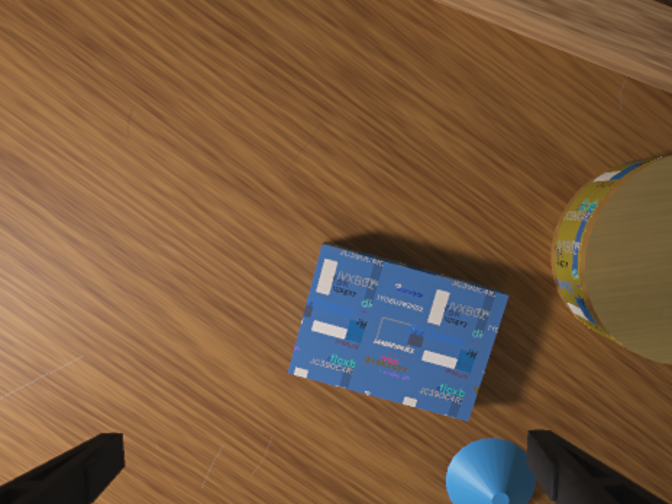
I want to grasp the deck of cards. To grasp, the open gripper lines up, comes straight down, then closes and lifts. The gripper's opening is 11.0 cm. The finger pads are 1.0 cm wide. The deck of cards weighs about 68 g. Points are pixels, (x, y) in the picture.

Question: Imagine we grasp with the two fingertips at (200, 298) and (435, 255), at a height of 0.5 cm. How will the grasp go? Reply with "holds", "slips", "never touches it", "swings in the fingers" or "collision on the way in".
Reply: slips
